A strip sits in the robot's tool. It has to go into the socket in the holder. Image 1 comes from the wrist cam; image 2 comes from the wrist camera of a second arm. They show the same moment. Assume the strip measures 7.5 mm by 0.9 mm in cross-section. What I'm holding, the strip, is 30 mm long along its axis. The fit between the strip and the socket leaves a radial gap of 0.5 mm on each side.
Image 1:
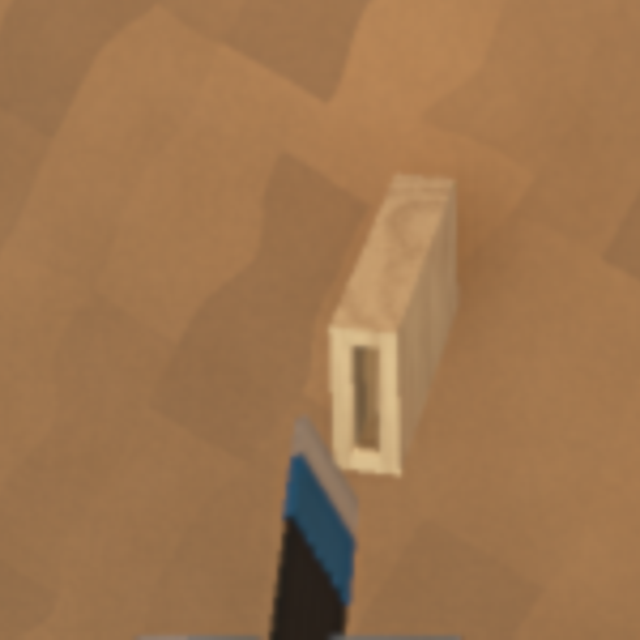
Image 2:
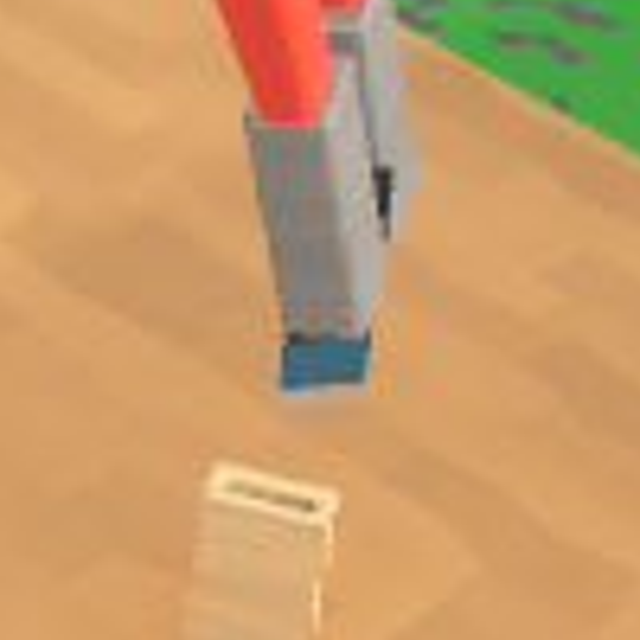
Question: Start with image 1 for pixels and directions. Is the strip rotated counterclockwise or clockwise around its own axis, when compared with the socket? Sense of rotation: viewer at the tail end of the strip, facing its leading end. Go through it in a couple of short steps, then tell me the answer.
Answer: Across its leading end, its midline runs from [321, 463] to [333, 457]
Matched to the socket, that would run from [320, 460] to [334, 460]
So it's rolled about 26° counterclockwise
Answer: counterclockwise

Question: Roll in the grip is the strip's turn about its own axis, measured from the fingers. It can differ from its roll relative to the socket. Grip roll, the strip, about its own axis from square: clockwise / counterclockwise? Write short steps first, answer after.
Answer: Across its leading end, its midline runs from [321, 463] to [333, 457]
Square in the fingers, that would run from [320, 460] to [334, 460]
So it's rolled about 26° counterclockwise
Answer: counterclockwise

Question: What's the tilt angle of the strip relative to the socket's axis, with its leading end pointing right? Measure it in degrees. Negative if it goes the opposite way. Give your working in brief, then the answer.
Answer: Leading end at [327, 460]
10 mm back along its center line: [316, 562]
If it were straight, that would be at [287, 560]
The difference has a component of 27.6 px right
At about 15.79 px/mm, that's 27.6 / 15.79 = 1.7 mm
Its tail end leans asin(1.7 / 10) = 10° that way, so its leading end points left
Answer: -10

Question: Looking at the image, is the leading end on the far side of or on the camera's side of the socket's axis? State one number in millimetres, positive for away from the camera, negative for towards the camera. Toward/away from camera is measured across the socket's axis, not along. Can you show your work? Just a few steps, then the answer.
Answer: Image 1: leading end at [327, 460], socket at [364, 401]
Image 2: leading end at [317, 412], socket at [272, 494]
Let g be the gap along the axis, d the offset away from image 1's camera, and s the offset to the right in image 1
s ≈ -0.9 mm
In image 1 it looks 4.4 mm out along the axis: 0.61 g + 0.79 d = 4.4
In image 2 it looks 2.8 mm across the axis (right is positive): -0.88 d - 0.47 s = 2.8
Solving: g = 10.7 mm, d = -2.7 mm
Answer: -2.7

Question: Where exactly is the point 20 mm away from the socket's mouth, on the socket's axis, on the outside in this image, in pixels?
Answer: [291, 591]

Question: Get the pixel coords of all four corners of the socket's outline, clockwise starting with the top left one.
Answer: [350, 348], [375, 351], [378, 454], [354, 451]

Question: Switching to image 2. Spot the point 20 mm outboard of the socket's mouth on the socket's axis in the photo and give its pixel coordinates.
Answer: [301, 321]

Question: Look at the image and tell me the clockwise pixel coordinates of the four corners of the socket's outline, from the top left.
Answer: [229, 476], [320, 499], [315, 512], [224, 488]

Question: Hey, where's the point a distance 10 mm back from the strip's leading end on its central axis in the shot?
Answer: [327, 337]

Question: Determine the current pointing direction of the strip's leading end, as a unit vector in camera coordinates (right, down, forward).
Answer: [0.01, 0.69, 0.73]

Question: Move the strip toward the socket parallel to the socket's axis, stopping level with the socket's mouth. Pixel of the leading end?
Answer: [302, 502]

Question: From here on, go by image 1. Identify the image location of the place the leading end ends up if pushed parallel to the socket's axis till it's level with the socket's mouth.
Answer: [364, 367]

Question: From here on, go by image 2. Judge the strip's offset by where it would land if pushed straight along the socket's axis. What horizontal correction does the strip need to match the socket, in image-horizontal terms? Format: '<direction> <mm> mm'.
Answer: left 2.8 mm

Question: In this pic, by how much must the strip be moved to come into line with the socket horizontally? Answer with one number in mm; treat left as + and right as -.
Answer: +2.8 mm
